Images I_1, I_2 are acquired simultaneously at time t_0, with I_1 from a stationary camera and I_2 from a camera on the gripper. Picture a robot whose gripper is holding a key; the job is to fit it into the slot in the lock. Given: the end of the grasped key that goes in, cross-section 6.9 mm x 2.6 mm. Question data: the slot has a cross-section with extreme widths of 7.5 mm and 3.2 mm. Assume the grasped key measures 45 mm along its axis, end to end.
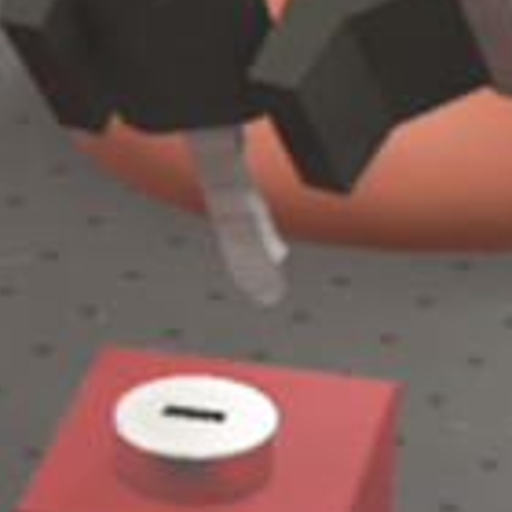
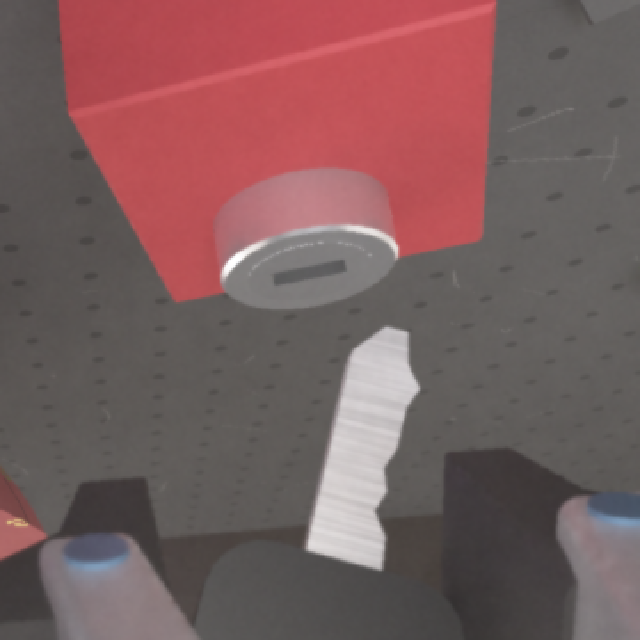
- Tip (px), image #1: [273, 297]
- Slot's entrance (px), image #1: [194, 414]
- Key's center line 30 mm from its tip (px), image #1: [188, 59]
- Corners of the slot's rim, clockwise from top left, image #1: [165, 403], [230, 411], [224, 424], [159, 416]
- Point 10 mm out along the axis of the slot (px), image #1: [197, 335]
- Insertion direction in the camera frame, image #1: [-0.05, 0.92, 0.39]
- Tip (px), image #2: [393, 334]
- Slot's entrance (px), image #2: [308, 272]
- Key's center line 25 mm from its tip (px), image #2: [334, 595]
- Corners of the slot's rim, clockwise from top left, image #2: [270, 273], [344, 258], [346, 271], [275, 286]
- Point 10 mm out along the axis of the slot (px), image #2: [323, 360]
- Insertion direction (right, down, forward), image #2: [-0.08, -0.94, 0.34]
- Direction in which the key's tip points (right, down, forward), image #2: [0.27, -0.93, 0.23]
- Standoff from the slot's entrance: 0.0117 m
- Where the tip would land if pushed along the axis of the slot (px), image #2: [372, 222]
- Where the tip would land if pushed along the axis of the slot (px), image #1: [269, 389]
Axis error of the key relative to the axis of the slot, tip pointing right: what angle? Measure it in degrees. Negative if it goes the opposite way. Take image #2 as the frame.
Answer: 21.0
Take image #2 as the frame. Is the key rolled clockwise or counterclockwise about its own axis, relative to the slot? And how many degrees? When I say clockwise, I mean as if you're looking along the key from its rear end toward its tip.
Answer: Clockwise, 16.0°
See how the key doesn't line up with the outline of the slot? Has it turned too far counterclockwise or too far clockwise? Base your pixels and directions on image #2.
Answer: clockwise
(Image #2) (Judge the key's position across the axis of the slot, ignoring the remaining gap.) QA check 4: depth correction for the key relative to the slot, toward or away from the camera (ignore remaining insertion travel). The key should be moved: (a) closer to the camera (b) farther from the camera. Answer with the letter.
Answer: b
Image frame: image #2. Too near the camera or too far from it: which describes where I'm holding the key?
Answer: Too near the camera.
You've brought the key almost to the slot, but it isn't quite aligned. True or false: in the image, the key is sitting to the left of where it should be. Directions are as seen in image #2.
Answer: False
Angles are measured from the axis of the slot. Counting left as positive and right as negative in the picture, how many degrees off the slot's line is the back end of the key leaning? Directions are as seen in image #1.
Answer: 20.5°
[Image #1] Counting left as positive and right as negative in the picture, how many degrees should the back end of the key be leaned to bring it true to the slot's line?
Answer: -20.5°
